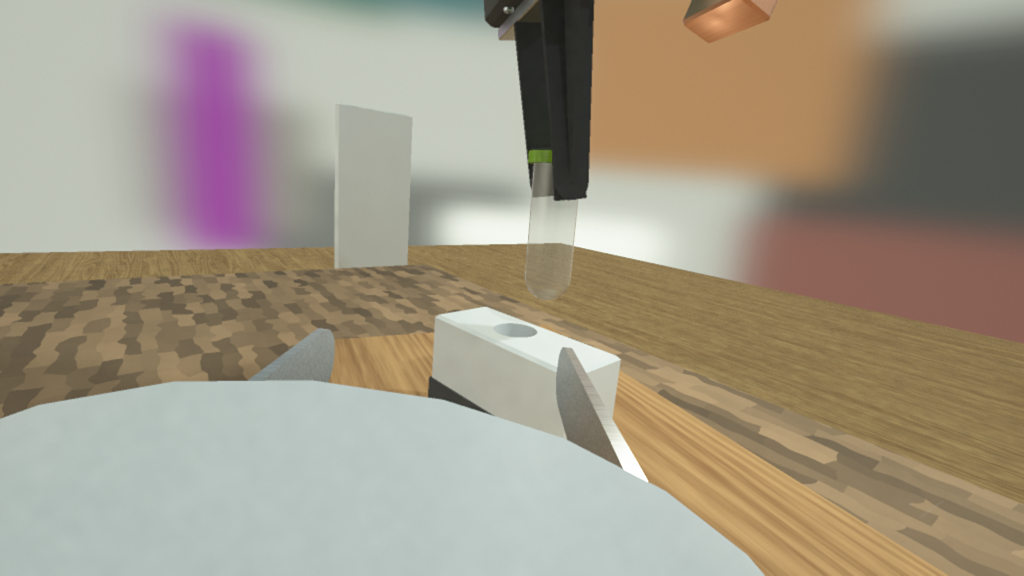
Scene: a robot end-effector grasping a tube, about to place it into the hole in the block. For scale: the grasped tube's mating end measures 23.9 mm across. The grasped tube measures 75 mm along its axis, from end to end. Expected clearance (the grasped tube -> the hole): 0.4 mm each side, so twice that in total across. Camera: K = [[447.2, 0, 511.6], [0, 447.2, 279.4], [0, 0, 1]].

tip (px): [545, 299]
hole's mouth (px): [515, 330]
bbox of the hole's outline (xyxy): [493, 323, 537, 337]
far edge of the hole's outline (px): [516, 323]
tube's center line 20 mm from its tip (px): [548, 261]
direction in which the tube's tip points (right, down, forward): [-0.07, 0.98, 0.20]
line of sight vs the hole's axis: 72 degrees
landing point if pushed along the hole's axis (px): [541, 336]

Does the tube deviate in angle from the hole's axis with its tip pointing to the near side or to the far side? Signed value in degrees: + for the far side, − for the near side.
0

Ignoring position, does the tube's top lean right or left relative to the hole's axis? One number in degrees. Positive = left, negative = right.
1

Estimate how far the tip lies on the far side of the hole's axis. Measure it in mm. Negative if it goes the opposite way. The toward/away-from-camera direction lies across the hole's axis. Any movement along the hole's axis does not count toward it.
-6.5

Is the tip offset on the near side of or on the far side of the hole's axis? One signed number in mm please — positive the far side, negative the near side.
-6.5
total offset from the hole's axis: 16.1 mm
